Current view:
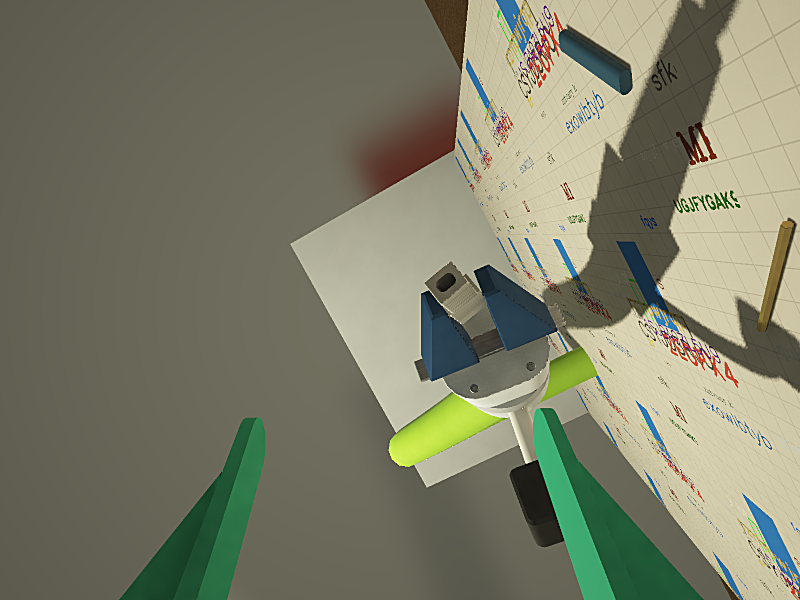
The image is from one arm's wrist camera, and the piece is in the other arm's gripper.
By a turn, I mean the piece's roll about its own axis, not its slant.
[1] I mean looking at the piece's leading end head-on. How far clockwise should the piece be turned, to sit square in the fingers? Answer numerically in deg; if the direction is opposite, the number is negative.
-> 16
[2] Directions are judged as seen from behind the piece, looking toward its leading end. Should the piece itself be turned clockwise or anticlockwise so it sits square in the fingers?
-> Anticlockwise
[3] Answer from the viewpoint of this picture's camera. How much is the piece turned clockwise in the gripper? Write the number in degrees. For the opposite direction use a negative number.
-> -16
